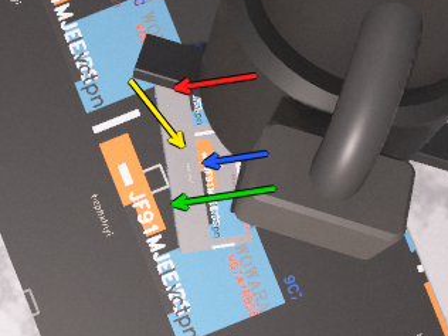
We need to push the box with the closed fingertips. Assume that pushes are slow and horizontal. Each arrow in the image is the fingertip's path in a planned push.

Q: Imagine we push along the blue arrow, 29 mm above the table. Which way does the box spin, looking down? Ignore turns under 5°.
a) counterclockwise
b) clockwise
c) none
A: c
